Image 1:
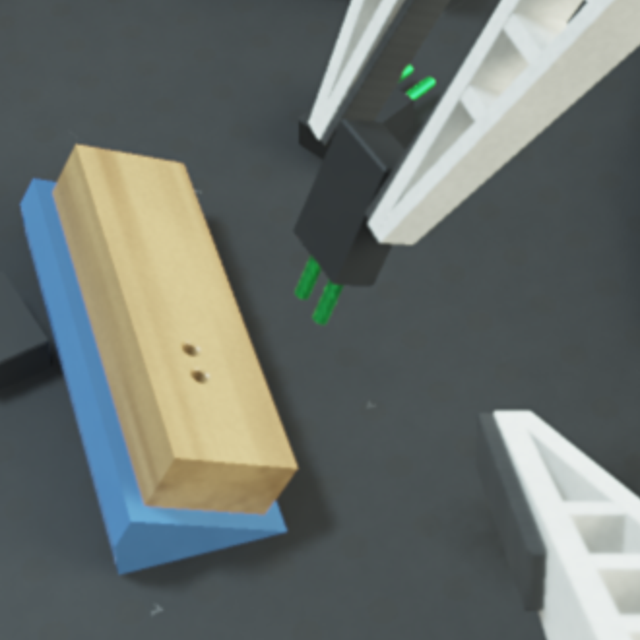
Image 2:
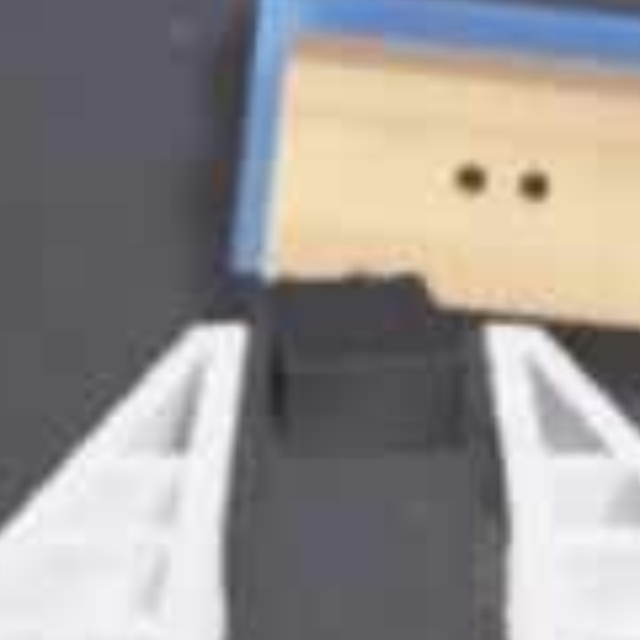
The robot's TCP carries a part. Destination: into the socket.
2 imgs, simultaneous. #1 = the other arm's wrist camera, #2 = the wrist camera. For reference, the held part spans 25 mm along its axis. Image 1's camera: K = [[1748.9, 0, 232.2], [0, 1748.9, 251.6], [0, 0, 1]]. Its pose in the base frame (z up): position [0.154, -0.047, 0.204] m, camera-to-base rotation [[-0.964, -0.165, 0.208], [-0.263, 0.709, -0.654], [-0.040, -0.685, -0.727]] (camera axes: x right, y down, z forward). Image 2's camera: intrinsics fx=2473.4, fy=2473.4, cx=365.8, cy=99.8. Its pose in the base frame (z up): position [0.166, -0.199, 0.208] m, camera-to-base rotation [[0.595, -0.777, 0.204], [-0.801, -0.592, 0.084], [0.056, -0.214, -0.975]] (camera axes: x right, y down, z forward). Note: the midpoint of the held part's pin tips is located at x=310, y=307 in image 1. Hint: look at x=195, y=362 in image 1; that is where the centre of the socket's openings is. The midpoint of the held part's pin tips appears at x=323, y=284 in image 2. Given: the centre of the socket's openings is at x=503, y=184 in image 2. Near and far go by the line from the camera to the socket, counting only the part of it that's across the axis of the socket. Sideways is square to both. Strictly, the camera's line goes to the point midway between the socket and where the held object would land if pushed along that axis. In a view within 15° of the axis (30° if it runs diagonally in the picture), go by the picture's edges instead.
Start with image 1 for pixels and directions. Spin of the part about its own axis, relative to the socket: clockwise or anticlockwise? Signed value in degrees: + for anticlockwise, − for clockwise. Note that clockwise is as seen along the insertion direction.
7
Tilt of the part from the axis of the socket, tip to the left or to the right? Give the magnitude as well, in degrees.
Right, 8 deg
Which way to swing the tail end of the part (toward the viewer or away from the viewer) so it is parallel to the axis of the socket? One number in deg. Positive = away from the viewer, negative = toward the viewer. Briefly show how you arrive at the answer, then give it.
Tip at x=310, y=307
20 mm back along its center line: x=369, y=177
If it were straight, that would be at x=385, y=192
The difference has a component of 5.9 px away from the viewer
At about 4.16 px/mm, that's 5.9 / 4.16 = 1.4 mm
Its tail end leans asin(1.4 / 20) = 4° that way, so its tip points toward the viewer
Final answer: -4
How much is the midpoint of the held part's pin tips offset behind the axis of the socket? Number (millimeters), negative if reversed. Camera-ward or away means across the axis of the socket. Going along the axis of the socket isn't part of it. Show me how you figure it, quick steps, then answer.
Image 1: tip at x=310, y=307, socket at x=195, y=362
Image 2: tip at x=323, y=284, socket at x=503, y=184
Let g be the gap along the axis, d the offset away from image 1's camera, and s the offset to the right in image 1
s ≈ 9.1 mm
In image 1 it looks 13.5 mm out along the axis: 0.79 g + 0.62 d - 0.01 s = 13.5
In image 2 it looks -13.5 mm across the axis (right is positive): 0.57 d - 0.82 s = -13.5
Solving: g = 25.5 mm, d = -10.6 mm
Final answer: -10.6
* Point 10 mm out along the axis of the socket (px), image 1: x=225, y=313
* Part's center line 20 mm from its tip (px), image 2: x=363, y=382
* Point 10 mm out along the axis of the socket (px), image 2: x=510, y=225
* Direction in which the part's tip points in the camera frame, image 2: [-0.14, -0.23, 0.96]
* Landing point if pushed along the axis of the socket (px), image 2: x=328, y=172
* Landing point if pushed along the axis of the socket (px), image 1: x=225, y=438
